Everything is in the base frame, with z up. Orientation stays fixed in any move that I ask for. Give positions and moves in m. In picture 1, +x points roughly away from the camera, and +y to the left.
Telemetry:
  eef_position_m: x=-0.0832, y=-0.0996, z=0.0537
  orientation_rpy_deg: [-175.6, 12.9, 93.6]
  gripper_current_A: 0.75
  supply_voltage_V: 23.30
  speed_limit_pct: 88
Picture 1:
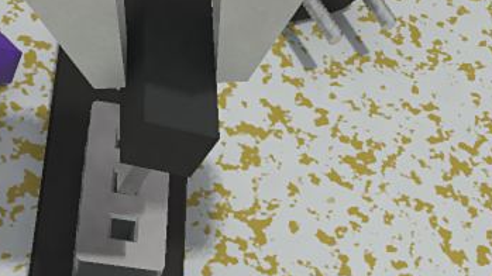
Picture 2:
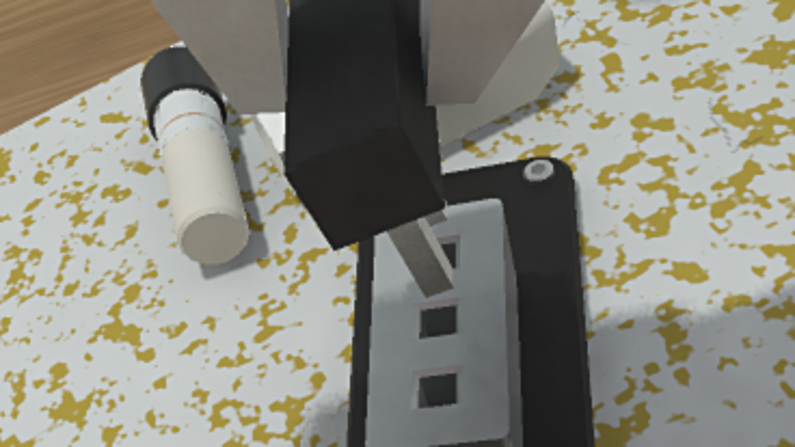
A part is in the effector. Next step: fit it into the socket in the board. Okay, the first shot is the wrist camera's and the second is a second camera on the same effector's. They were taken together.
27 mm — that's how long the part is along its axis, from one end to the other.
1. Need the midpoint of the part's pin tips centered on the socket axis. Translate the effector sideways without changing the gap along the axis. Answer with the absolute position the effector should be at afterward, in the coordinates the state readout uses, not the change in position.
x=-0.0817, y=-0.1024, z=0.0537
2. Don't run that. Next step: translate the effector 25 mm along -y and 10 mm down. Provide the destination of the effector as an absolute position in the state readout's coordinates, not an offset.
x=-0.0832, y=-0.1246, z=0.0437
